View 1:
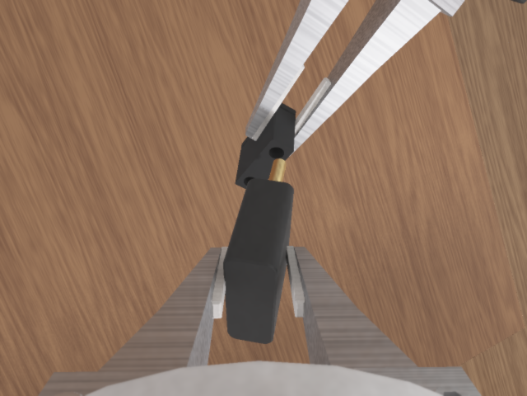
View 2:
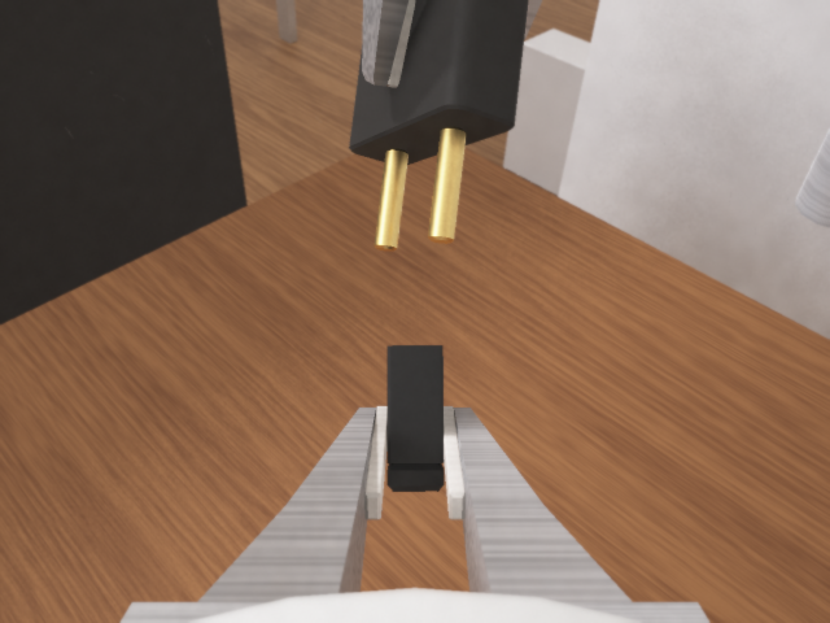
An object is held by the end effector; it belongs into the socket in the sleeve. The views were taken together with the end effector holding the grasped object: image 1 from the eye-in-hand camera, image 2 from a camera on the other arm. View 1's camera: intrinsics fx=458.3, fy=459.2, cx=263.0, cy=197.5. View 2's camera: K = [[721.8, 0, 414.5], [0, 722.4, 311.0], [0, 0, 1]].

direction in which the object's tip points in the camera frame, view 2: [-0.12, 0.99, -0.07]
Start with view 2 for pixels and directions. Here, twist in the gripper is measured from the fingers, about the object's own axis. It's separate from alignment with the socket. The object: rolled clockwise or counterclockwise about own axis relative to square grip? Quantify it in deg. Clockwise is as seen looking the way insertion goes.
clockwise, 1°
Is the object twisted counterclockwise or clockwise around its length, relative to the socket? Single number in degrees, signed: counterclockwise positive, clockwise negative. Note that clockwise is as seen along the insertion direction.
31
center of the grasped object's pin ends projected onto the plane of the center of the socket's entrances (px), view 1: (281, 149)
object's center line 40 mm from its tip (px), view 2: (437, 27)
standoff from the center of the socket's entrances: 18 mm
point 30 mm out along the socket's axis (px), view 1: (256, 229)
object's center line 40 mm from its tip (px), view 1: (256, 279)
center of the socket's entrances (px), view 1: (263, 168)
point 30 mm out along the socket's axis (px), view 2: (413, 192)
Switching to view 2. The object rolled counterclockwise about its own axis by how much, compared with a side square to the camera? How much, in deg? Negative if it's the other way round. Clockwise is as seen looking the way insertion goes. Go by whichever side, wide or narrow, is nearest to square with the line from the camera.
30
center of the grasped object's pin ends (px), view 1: (278, 184)
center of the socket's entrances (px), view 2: (414, 347)
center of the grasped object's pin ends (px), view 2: (411, 245)
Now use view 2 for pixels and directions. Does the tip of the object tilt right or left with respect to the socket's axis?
left
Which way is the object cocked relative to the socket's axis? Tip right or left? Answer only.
left
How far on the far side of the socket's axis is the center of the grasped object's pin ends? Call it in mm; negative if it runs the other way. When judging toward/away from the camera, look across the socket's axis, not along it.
-12
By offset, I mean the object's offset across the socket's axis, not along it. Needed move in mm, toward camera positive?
-12 mm
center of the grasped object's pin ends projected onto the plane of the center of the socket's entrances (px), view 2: (411, 345)
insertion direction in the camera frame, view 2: [0.00, 1.00, -0.07]
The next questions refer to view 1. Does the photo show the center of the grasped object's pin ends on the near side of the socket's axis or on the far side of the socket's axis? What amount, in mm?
near side, 10 mm
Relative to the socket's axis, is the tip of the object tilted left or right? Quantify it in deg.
right, 6°
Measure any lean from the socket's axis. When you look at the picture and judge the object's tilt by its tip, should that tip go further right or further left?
The tip should go further left.
